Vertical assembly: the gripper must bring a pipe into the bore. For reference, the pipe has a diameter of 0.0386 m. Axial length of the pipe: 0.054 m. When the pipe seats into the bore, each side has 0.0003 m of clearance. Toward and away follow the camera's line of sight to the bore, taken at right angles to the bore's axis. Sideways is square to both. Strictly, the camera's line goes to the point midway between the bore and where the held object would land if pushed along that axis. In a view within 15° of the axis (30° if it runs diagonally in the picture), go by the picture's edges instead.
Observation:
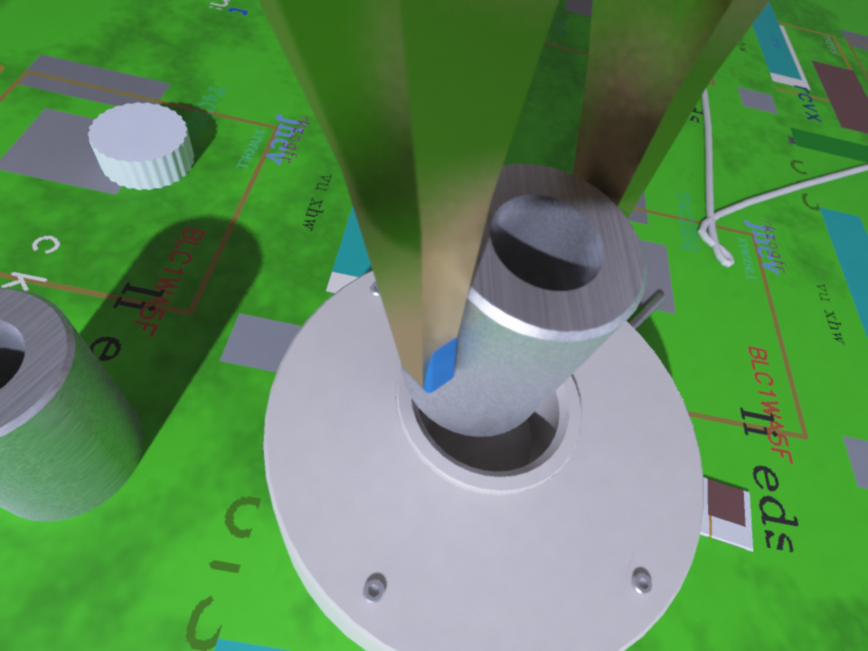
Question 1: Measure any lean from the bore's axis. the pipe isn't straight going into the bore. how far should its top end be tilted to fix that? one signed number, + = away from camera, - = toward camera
+3°
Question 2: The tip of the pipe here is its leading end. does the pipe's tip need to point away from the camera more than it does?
no
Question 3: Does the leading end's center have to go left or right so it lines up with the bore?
Right
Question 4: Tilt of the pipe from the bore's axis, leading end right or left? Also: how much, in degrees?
3 deg left
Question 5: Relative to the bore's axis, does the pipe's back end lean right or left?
Right
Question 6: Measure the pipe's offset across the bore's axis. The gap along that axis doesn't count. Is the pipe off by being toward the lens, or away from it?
Away from the lens, 3 mm.
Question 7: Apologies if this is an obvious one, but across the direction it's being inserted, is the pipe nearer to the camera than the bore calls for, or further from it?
further
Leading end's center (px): x=473, y=364
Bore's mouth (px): x=491, y=396
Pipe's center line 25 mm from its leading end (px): x=501, y=318
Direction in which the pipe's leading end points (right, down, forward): [-0.18, 0.47, 0.86]
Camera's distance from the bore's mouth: 14.7 cm
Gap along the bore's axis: 0.6 cm
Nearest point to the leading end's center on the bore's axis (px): x=496, y=387
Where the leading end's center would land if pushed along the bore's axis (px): x=469, y=374
